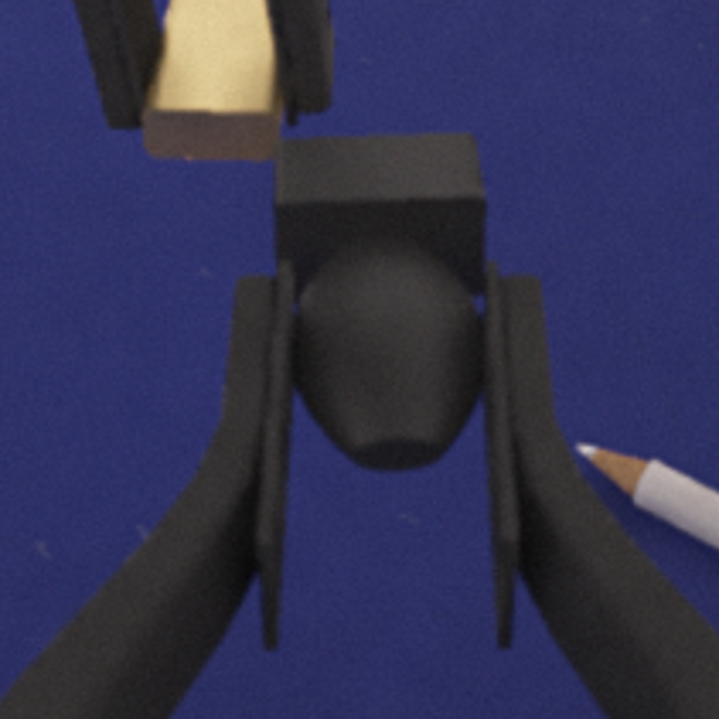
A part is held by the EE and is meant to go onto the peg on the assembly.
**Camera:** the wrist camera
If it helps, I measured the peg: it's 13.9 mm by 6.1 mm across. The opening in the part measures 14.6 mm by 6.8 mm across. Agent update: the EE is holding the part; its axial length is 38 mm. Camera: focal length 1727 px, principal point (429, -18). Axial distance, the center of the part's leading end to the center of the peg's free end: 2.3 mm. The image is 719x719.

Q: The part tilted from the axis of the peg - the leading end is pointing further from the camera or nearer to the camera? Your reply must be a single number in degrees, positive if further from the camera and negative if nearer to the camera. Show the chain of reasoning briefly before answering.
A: If it were straight, the part would be seen about 35° from end-on
It's seen about 36° from end-on
Its rear end leans 36 - 35 = 1° further from the camera, so its leading end points nearer to the camera
Final answer: -1
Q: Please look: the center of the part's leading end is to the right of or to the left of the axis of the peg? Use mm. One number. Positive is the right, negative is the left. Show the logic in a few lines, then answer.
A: Leading end at (375, 184), peg at (211, 135)
Gap along the axis ≈ 2.3 mm
Pushed straight on, it lands at (375, 171)
Its miss has a component of 166.4 px to the right
Scale that way ≈ 9.75 px/mm
Offset = 166.4 / 9.75 = 17.1 mm
Final answer: 17.1
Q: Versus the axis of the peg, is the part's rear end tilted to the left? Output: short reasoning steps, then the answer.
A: Leading end at (375, 184)
30 mm back along its center line: (391, 387)
If it were straight, that would be at (373, 381)
The difference has a component of 18.8 px to the right
At about 11.44 px/mm, that's 18.8 / 11.44 = 1.6 mm
Its rear end leans asin(1.6 / 30) = 3° that way, so its leading end points to the left
Final answer: no
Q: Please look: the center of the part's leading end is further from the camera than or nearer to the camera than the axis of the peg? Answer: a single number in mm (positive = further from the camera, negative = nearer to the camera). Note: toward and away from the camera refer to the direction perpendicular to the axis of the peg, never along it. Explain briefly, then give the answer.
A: Leading end at (375, 184), peg at (211, 135)
Gap along the axis ≈ 2.3 mm
Pushed straight on, it lands at (375, 171)
Its miss has a component of 24.0 px further from the camera
Scale that way ≈ 8.12 px/mm
Offset = 24.0 / 8.12 = 3.0 mm
Final answer: 3.0
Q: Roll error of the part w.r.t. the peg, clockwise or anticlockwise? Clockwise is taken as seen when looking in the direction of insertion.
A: anticlockwise
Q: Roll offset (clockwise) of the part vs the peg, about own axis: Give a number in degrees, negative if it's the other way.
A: -2
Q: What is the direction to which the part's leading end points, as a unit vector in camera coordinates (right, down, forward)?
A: [-0.07, -0.49, 0.87]
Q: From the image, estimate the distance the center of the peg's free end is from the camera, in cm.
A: 17.8 cm
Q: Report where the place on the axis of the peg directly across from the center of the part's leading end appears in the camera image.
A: (209, 147)
